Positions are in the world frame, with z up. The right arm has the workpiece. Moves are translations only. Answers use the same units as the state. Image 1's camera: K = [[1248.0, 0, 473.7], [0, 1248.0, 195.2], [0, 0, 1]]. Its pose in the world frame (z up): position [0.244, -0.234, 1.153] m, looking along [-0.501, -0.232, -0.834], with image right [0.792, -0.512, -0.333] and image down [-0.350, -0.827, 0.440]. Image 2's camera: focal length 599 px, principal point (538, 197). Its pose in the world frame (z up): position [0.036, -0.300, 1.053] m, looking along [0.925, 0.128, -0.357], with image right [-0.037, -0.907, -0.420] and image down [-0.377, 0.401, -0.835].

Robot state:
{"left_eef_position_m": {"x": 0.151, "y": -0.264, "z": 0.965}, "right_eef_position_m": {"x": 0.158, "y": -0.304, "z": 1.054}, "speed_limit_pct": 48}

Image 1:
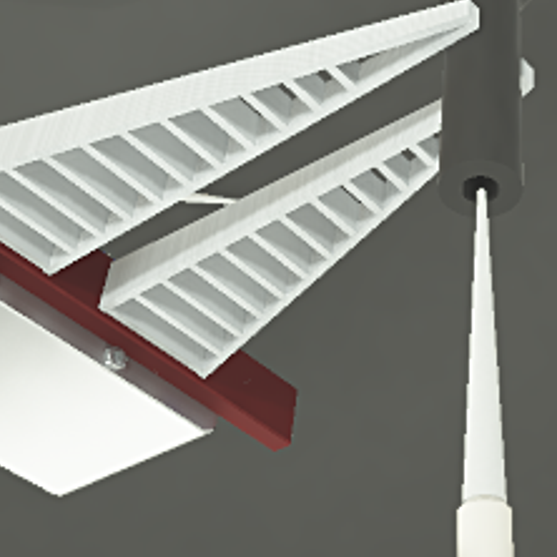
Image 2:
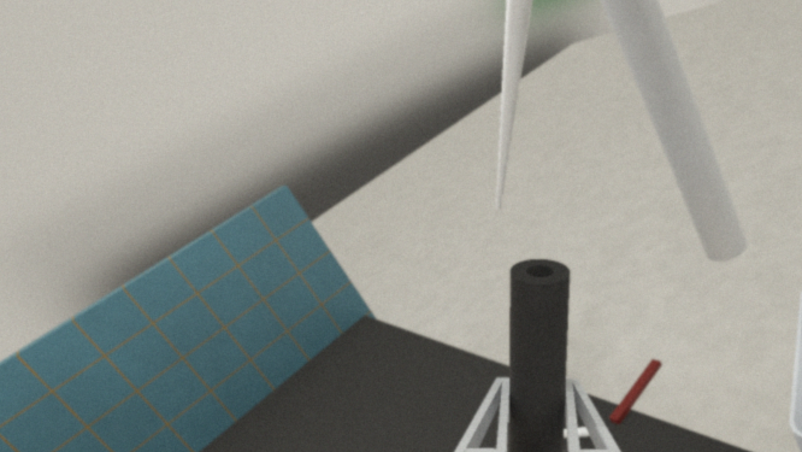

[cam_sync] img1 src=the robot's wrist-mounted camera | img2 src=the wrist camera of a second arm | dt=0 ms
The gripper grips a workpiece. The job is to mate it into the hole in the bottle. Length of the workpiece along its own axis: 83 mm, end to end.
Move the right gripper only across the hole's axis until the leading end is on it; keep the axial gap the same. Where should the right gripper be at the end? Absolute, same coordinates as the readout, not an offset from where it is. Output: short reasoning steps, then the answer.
Now at {"x": 0.158, "y": -0.304, "z": 1.054}
Move by {"x": -0.007, "y": -0.008, "z": -0.004}
x: 0.158 - 0.007 = 0.151
y: -0.304 - 0.008 = -0.312
z: 1.054 - 0.004 = 1.050
Answer: {"x": 0.151, "y": -0.312, "z": 1.050}
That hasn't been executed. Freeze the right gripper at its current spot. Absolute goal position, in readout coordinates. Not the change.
{"x": 0.158, "y": -0.304, "z": 1.054}
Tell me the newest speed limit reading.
48%
